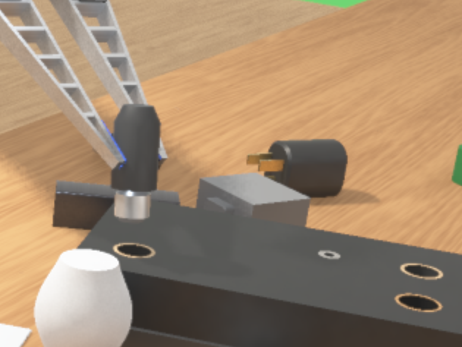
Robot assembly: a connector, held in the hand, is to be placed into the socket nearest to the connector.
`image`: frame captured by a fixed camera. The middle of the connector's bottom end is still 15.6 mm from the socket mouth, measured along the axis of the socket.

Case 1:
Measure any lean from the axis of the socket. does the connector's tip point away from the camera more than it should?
no
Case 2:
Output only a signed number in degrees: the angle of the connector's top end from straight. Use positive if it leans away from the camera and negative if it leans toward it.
9
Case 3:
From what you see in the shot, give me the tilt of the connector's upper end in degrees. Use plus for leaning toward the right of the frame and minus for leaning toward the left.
-4°
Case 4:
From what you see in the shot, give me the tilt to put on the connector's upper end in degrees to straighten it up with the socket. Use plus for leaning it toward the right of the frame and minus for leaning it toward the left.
4°
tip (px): (131, 220)
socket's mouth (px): (134, 250)
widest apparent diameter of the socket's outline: 35 px
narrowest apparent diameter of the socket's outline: 12 px
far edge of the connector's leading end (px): (131, 218)
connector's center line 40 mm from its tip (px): (137, 126)
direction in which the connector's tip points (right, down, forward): [-0.04, 0.97, 0.23]
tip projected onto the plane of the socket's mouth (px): (127, 255)
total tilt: 9°
